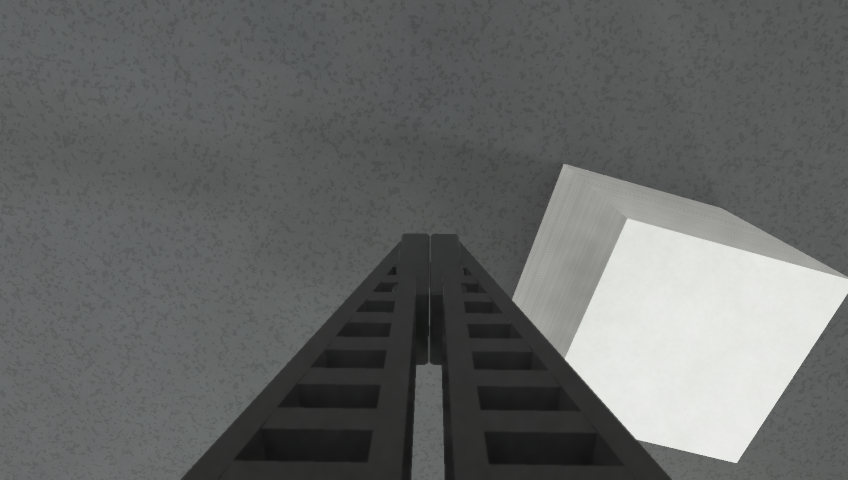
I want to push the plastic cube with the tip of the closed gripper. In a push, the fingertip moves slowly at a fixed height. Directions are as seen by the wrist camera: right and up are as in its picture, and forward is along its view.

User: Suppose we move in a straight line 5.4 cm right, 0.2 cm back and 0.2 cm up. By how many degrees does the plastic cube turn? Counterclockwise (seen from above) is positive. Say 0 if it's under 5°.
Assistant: -23

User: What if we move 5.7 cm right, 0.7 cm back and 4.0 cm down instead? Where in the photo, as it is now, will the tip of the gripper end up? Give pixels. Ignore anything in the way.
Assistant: (668, 429)

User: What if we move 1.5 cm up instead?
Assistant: (429, 205)
